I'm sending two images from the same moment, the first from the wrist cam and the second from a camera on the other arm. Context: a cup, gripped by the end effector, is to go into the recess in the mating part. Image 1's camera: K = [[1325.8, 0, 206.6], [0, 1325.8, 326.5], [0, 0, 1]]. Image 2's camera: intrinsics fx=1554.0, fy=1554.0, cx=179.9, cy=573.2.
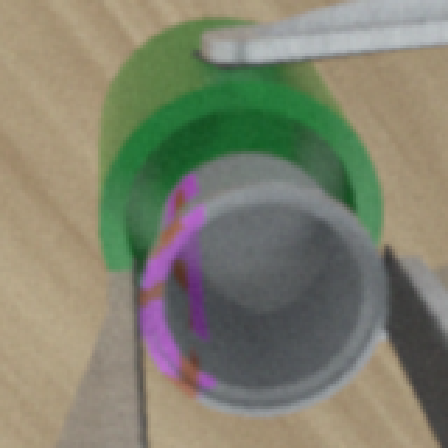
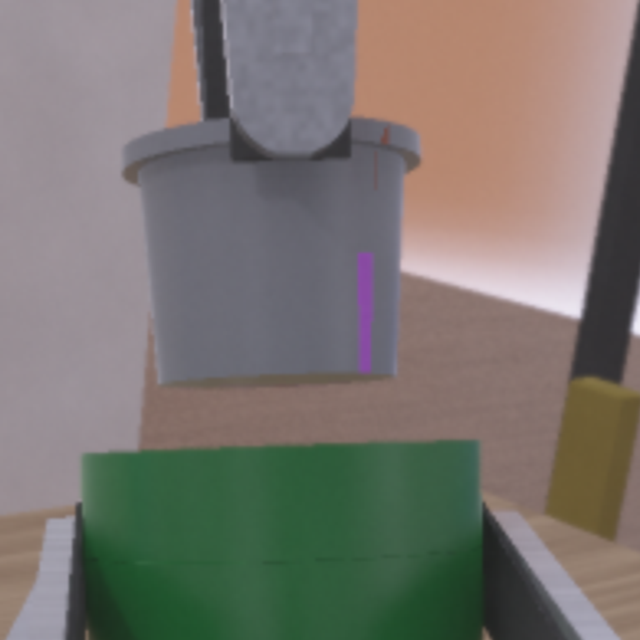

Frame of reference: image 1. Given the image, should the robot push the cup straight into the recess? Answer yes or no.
Yes. It's lined up and straight, so guide it straight in.
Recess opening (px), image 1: (241, 222)
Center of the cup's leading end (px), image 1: (246, 239)
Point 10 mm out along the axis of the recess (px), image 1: (249, 249)
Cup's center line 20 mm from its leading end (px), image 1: (263, 300)
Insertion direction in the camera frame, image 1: [-0.07, -0.41, 0.91]
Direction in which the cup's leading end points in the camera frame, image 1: [-0.07, -0.41, 0.91]
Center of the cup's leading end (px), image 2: (276, 381)
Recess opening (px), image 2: (278, 447)
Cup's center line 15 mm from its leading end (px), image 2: (272, 221)
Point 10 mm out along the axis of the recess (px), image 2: (275, 342)
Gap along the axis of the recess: 0.63 cm
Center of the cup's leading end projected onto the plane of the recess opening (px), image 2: (278, 447)
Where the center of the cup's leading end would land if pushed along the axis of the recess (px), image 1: (241, 222)
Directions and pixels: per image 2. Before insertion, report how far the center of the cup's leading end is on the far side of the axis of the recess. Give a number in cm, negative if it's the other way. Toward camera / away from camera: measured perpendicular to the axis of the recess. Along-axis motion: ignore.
0.00
